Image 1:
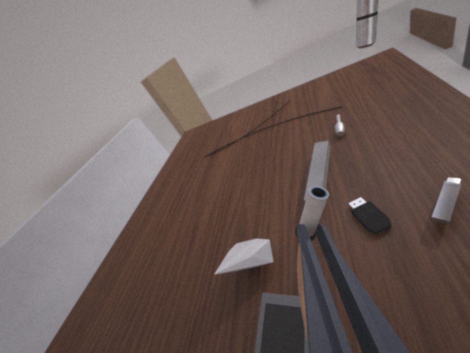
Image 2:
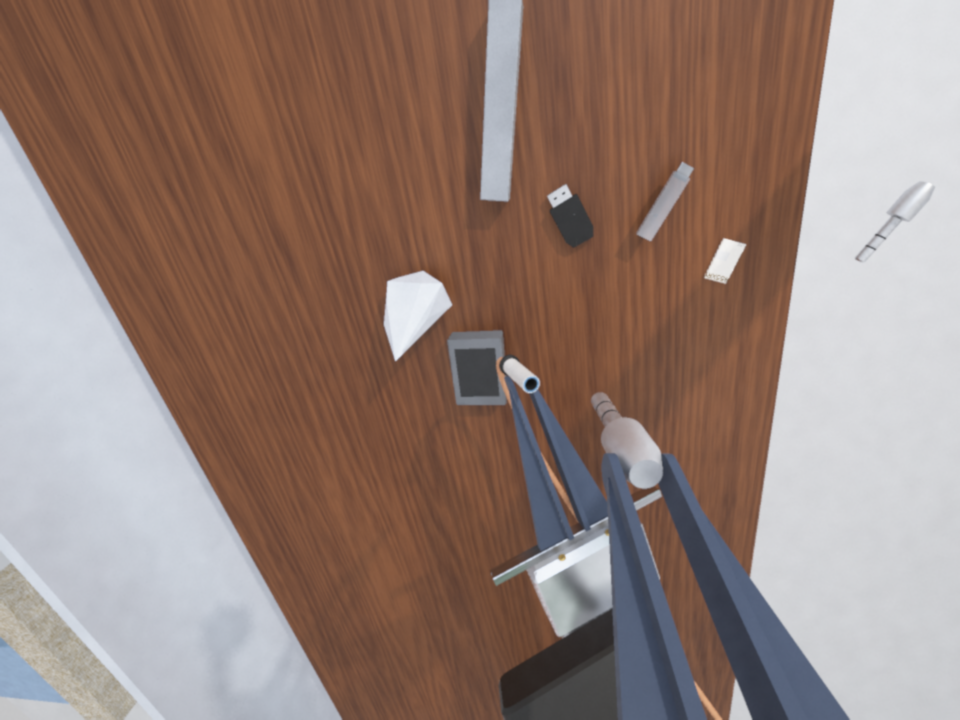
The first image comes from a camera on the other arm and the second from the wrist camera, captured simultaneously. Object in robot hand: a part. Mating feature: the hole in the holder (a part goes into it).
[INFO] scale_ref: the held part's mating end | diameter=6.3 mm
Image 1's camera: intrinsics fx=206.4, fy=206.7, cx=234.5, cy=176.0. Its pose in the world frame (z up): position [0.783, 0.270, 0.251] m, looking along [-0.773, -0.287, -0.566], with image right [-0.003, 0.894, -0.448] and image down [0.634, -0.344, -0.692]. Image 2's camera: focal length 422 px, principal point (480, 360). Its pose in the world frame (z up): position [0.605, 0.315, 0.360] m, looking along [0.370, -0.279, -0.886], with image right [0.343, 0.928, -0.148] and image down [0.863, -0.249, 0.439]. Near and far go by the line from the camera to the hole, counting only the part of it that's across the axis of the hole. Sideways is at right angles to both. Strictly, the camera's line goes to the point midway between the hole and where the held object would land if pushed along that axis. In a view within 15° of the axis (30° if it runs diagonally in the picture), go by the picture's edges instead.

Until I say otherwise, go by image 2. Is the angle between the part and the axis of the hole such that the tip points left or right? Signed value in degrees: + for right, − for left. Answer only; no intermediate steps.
17
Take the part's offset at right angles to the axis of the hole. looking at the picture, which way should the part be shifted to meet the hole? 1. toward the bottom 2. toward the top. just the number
1
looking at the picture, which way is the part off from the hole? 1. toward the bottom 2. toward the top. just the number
2
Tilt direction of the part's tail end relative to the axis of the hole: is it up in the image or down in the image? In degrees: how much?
0°
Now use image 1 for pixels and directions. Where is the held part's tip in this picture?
(365, 46)
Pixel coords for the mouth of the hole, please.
(318, 192)
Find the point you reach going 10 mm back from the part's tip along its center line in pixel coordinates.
(366, 14)
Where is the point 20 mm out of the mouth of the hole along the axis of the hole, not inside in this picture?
(329, 160)
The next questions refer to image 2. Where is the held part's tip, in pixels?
(599, 399)
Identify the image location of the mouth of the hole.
(531, 384)
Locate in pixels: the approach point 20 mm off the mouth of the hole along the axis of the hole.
(547, 398)
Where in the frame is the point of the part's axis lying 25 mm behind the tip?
(618, 429)
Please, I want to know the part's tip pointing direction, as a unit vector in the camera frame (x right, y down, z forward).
[0.02, -0.30, 0.95]
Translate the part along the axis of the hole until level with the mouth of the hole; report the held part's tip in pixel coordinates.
(535, 354)
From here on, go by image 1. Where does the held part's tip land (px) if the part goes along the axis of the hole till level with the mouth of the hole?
(323, 174)
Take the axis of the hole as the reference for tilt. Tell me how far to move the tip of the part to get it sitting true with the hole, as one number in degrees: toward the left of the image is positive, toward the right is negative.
17°
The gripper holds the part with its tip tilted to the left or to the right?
The tip is tilted to the right.
